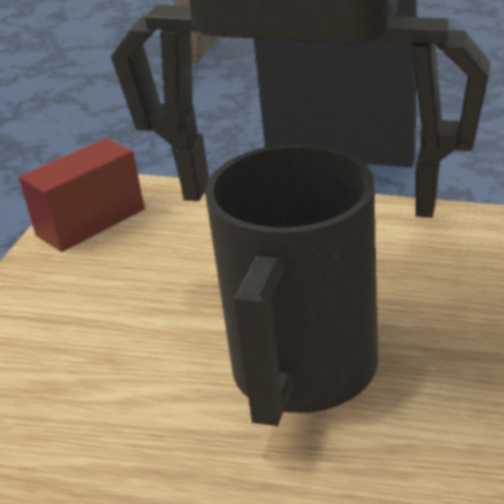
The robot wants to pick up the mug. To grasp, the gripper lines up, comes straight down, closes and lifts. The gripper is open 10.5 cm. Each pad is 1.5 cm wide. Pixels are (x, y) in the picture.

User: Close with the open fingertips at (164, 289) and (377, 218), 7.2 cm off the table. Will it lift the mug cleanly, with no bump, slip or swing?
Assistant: Yes.
